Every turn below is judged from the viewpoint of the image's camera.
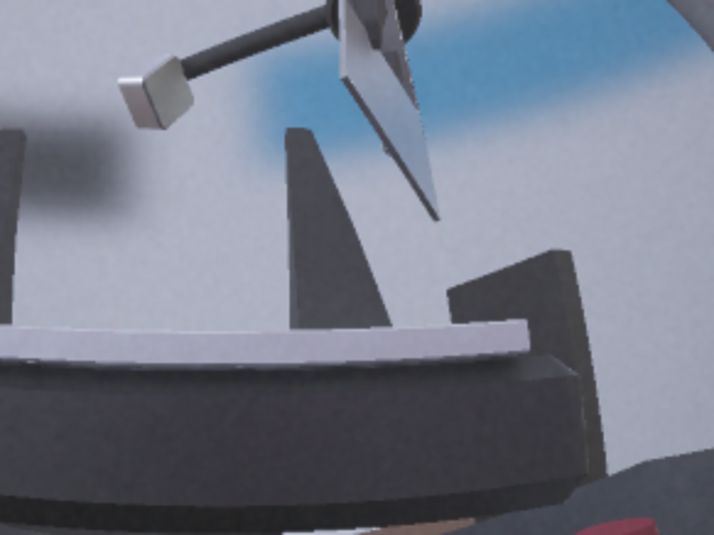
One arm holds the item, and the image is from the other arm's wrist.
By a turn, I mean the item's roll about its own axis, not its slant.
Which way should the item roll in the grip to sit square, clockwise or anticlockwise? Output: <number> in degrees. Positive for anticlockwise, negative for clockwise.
-17
